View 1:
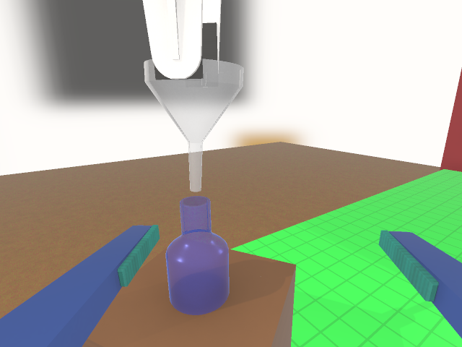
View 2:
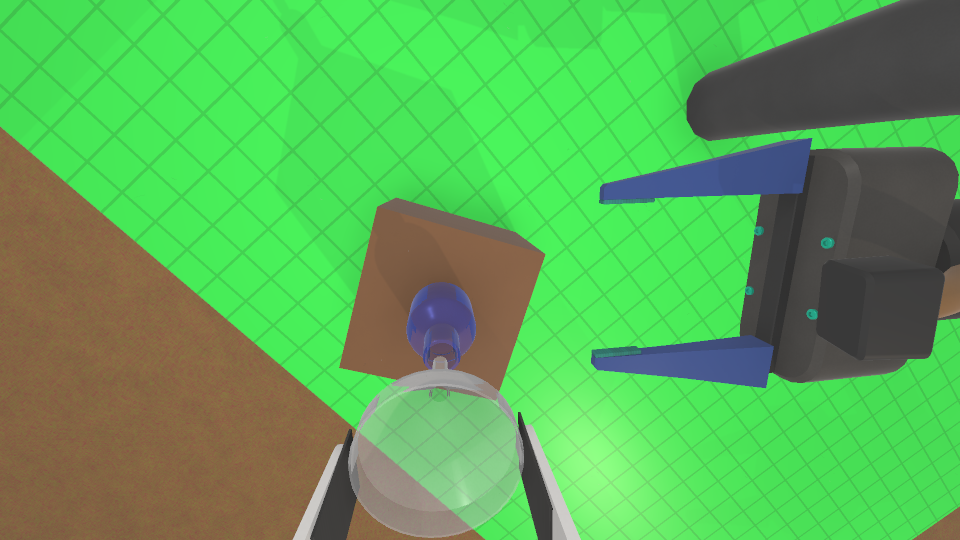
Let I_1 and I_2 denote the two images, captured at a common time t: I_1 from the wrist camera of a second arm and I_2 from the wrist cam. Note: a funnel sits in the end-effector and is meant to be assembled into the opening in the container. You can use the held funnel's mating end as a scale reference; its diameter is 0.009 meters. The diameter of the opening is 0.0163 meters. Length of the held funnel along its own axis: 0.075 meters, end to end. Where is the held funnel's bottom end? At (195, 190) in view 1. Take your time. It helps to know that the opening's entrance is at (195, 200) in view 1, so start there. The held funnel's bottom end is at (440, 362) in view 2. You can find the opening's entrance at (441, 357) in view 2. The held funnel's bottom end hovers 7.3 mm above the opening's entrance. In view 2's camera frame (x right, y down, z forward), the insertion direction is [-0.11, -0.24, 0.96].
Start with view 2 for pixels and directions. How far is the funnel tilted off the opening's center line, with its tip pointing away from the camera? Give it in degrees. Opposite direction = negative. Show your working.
If it were straight, the funnel would be seen about 27° from end-on
It's seen about 25° from end-on
Its tail end leans 27 - 25 = 2° toward the camera, so its tip points away from the camera
=> +2
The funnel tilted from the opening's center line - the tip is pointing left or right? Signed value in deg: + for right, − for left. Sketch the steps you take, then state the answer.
Tip at (440, 362)
50 mm back along its center line: (439, 419)
If it were straight, that would be at (440, 424)
The difference has a component of 1.0 px left
At about 2.62 px/mm, that's 1.0 / 2.62 = 0.4 mm
Its tail end leans asin(0.4 / 50) = 0° that way
=> 0
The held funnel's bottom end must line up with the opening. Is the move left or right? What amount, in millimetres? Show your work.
Tip at (440, 362), opening at (441, 357)
Gap along the axis ≈ 7.3 mm
Pushed straight in, it lands at (440, 356)
Its miss has a component of 1.6 px left
Scale that way ≈ 1.9 px/mm
Offset = 1.6 / 1.9 = 0.8 mm
=> 0.8 mm right
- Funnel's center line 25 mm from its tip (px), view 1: (195, 152)
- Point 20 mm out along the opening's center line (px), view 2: (441, 376)
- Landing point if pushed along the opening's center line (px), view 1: (196, 200)
